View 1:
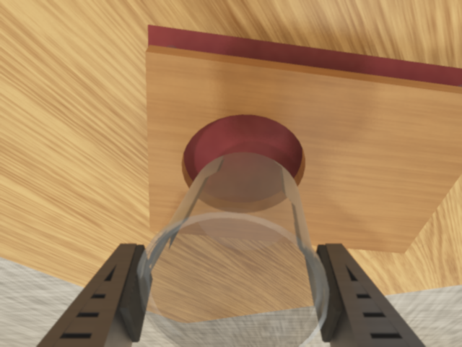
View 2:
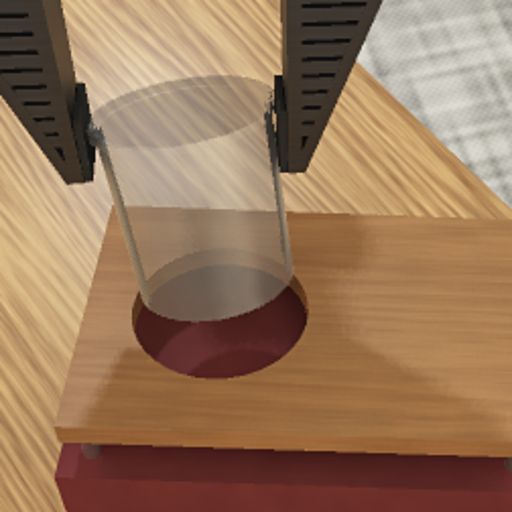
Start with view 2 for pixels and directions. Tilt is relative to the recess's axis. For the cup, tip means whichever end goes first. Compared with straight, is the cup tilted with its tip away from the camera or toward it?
It's tilted with its tip toward the camera.
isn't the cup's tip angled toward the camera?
yes
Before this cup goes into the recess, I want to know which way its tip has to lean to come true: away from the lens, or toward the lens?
Away from the lens
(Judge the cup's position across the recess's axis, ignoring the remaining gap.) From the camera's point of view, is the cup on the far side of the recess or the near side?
The near side
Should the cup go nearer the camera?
No
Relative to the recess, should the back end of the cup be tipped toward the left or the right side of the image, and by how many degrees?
Toward the right side, 5.7 degrees
